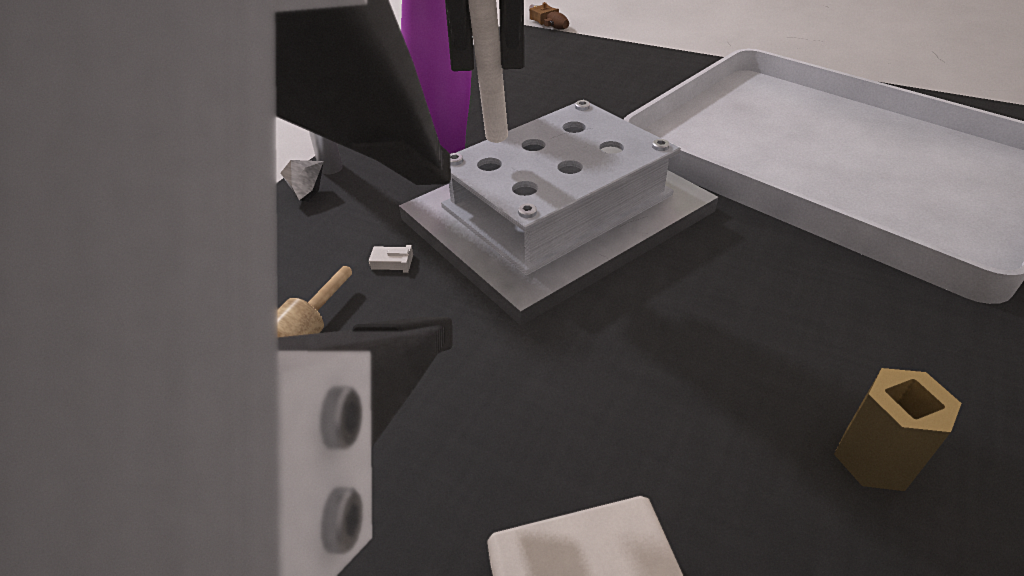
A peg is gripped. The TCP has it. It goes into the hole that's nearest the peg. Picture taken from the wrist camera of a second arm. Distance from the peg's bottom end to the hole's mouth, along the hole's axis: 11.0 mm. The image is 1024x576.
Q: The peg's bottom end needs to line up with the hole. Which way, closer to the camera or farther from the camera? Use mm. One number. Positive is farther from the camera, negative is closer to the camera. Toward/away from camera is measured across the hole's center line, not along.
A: -0.2

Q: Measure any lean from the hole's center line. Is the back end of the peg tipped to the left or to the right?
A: left

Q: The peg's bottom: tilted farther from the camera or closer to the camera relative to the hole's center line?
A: farther

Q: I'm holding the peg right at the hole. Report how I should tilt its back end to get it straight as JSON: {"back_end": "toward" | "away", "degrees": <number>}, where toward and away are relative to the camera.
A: {"back_end": "away", "degrees": 10}
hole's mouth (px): (489, 164)
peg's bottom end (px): (497, 137)
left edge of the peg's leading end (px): (488, 138)
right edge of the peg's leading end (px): (505, 136)
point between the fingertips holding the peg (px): (487, 64)
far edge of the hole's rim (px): (489, 157)
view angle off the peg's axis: 51°
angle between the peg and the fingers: 10°
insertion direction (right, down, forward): [0.04, 0.73, 0.68]
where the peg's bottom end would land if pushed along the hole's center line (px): (498, 163)
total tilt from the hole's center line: 11°
